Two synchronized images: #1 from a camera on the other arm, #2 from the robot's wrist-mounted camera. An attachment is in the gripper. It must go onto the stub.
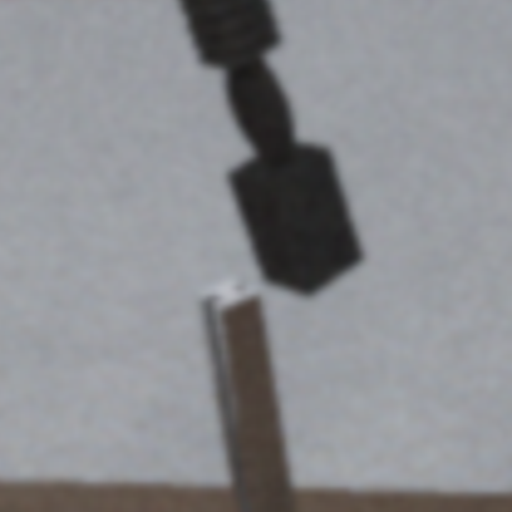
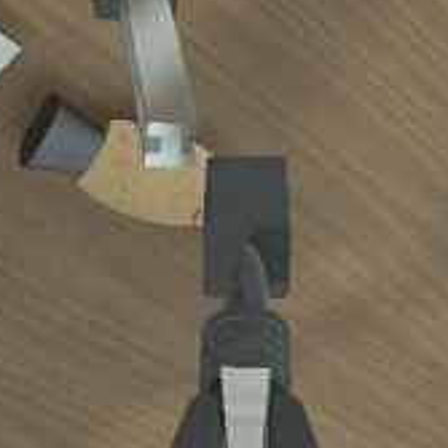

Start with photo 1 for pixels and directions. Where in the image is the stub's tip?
(228, 293)
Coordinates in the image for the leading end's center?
(314, 271)
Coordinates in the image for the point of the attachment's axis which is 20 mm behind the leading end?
(272, 145)
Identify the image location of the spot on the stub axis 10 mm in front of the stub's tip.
(216, 227)
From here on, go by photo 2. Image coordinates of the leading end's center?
(246, 189)
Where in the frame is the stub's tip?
(171, 145)
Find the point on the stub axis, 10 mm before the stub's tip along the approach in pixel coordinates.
(180, 186)
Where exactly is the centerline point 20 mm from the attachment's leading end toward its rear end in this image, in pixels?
(246, 274)
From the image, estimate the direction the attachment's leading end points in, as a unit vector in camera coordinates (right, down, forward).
[0.04, -0.61, 0.79]
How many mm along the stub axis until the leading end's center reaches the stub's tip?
1.2 mm
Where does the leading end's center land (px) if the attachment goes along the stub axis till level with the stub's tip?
(245, 184)
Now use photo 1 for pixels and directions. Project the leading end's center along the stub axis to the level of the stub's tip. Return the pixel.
(315, 279)
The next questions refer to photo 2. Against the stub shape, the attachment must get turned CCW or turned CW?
CW
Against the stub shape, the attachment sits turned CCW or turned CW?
CCW
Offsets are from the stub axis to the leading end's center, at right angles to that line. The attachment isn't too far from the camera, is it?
Yes, it is.
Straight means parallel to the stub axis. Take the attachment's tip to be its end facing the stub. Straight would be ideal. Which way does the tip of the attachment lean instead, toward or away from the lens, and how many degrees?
Away from the lens, 4.0°
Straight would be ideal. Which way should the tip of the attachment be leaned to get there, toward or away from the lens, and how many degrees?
Toward the lens, 4.0°
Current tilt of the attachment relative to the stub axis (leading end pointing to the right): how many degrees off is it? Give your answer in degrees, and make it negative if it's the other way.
8.7
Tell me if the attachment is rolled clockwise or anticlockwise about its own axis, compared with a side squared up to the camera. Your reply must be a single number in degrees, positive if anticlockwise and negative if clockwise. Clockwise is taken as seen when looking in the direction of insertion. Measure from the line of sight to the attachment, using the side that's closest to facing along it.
0.0
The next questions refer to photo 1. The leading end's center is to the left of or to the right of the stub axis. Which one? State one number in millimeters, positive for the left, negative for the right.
-12.4
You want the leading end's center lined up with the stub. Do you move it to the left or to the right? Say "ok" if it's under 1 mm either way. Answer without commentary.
left
